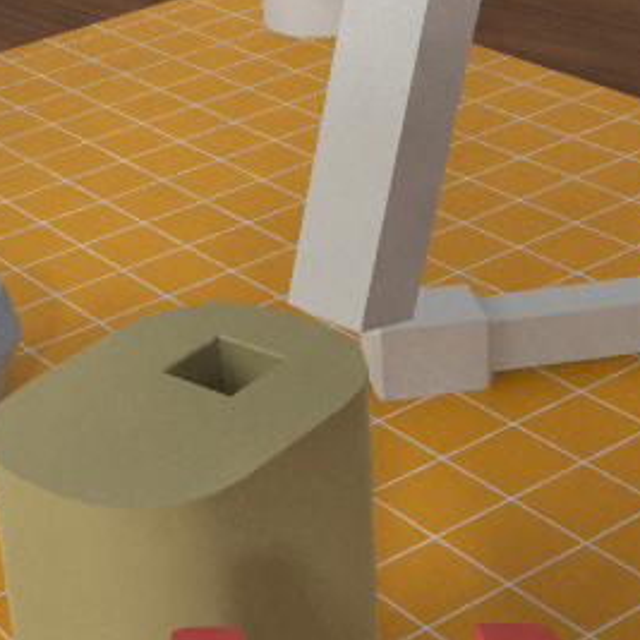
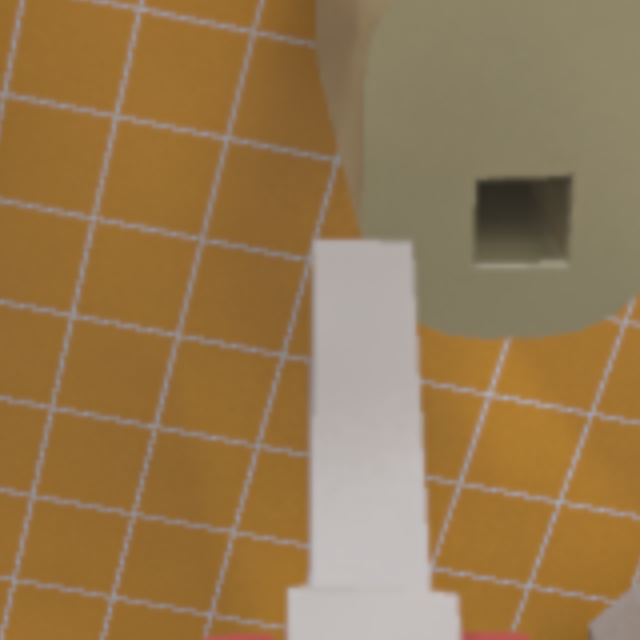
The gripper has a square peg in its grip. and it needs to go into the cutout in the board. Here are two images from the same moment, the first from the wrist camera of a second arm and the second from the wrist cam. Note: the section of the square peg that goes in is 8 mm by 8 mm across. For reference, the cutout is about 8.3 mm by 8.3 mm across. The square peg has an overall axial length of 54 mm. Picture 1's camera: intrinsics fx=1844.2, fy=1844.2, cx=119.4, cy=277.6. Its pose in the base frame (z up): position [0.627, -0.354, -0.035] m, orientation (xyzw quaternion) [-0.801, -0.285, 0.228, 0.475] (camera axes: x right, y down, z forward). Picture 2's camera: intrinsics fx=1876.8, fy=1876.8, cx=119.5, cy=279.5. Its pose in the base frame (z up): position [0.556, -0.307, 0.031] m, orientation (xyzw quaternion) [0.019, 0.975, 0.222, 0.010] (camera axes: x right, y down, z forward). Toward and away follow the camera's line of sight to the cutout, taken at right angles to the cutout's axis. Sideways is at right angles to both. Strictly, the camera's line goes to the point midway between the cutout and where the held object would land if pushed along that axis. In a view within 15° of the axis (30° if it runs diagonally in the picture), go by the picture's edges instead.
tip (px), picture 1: (350, 311)
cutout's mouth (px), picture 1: (224, 364)
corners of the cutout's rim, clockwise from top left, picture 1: (163, 370), (218, 335), (285, 357), (230, 395)
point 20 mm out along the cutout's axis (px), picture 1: (209, 172)
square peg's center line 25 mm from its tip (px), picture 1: (406, 32)
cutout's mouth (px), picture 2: (521, 222)
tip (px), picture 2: (360, 277)
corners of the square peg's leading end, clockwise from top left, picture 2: (314, 239), (411, 241), (405, 313), (311, 311)
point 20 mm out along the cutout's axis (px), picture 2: (568, 325)
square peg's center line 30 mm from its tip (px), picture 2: (366, 551)
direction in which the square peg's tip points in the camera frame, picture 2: [0.08, -0.66, 0.75]
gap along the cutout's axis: 10.1 mm
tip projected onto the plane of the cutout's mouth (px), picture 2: (348, 228)
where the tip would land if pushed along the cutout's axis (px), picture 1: (354, 409)
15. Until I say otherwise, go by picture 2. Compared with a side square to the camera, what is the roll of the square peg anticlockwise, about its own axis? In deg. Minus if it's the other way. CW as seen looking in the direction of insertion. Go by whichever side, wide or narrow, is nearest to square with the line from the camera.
-4
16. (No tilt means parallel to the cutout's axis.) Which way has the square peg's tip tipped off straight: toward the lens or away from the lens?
Toward the lens, by 13°.
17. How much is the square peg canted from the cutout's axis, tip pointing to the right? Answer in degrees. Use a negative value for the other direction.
9
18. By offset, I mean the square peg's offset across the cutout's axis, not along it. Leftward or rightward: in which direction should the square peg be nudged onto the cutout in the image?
Rightward
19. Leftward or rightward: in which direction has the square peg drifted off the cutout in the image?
Leftward
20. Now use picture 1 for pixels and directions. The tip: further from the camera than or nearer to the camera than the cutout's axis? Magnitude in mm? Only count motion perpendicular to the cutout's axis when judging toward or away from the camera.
nearer, 9.7 mm
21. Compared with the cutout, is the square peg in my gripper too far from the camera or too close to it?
It's too close to the camera.
